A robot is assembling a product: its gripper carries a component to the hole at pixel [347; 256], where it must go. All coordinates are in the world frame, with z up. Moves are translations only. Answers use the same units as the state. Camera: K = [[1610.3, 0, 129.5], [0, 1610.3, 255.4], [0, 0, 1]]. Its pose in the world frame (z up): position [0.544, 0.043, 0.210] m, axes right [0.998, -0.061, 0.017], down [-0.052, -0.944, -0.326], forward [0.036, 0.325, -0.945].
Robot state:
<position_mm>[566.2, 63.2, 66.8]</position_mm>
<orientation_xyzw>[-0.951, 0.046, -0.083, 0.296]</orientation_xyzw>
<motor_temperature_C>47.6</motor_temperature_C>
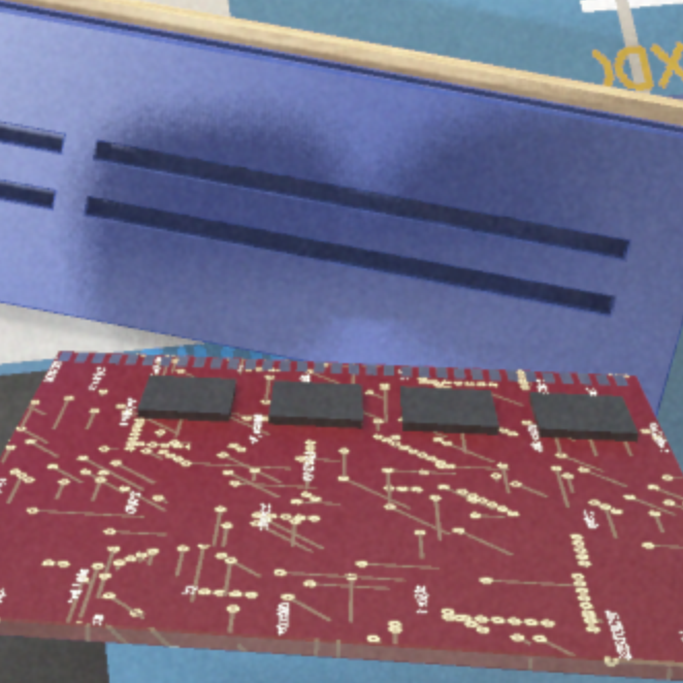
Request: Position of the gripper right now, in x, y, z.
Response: [566.2, 63.2, 66.8]
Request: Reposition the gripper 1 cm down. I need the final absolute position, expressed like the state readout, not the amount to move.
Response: [566.2, 63.2, 56.8]
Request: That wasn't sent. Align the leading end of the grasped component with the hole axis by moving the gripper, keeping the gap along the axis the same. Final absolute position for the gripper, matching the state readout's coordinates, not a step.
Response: [567.6, 69.9, 71.7]
